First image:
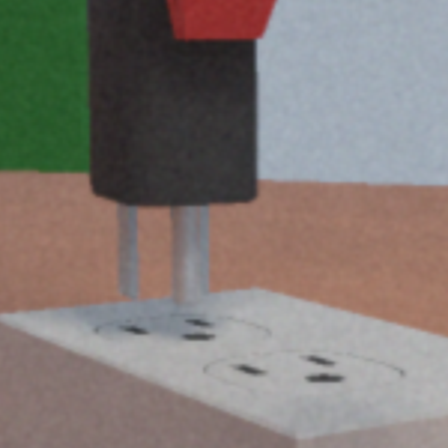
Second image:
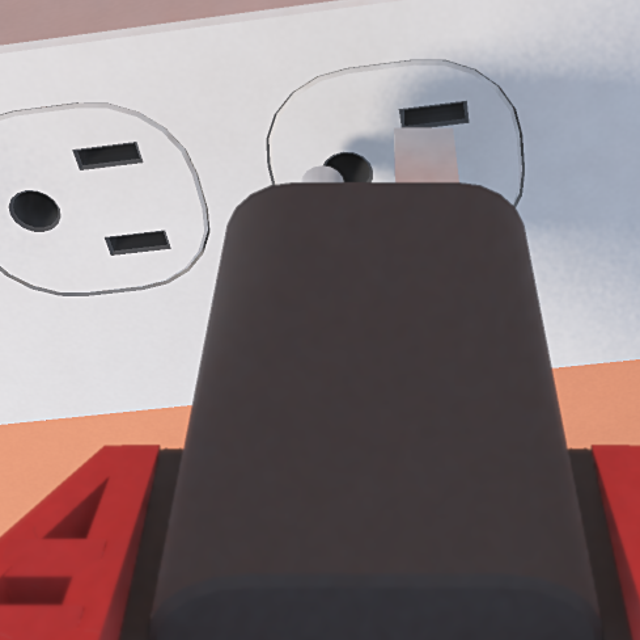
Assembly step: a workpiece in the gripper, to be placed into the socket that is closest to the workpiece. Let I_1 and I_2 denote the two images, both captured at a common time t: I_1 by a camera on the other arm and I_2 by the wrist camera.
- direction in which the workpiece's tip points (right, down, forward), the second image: [0.00, -0.59, 0.81]
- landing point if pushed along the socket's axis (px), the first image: [174, 334]
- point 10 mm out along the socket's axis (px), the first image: [181, 273]
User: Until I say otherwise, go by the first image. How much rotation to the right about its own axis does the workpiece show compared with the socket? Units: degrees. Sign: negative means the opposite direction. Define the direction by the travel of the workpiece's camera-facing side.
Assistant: -8
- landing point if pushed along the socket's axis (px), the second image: [375, 152]
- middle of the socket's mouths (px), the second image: [396, 168]
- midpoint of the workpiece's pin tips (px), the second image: [375, 181]
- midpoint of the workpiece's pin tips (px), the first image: [174, 298]
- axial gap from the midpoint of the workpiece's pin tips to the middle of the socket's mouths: 6 mm
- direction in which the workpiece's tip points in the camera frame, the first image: [0.01, 0.99, 0.14]
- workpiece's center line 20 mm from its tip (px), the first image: [172, 180]
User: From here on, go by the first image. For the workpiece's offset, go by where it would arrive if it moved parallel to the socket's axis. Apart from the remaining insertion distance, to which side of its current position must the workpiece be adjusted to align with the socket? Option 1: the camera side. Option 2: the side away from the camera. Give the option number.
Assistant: 2
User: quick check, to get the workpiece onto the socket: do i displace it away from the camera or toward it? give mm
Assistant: away from the camera, 3 mm
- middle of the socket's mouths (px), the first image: [181, 331]
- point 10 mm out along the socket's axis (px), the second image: [397, 217]
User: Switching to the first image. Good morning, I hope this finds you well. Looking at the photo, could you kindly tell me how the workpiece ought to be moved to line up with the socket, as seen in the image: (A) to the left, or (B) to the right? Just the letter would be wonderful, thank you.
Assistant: B
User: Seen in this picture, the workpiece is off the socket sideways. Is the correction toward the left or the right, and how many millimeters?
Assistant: Toward the right, 1 mm
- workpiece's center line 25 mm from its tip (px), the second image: [375, 332]
